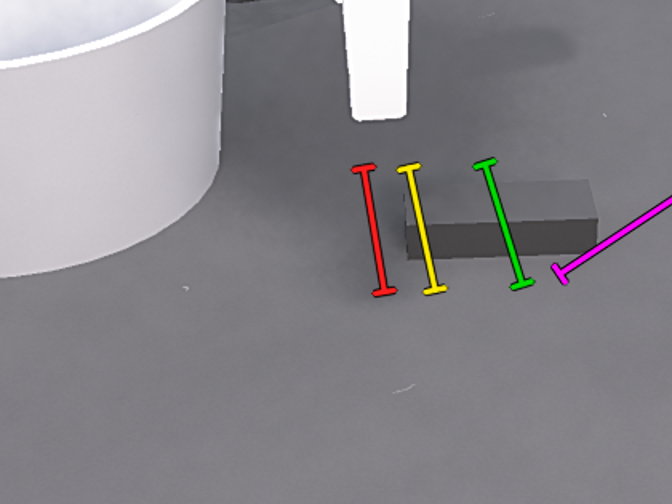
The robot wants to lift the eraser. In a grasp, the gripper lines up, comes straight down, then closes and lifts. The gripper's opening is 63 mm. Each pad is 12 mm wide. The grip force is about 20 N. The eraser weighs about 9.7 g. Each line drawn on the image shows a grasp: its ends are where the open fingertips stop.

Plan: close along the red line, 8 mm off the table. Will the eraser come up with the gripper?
No.
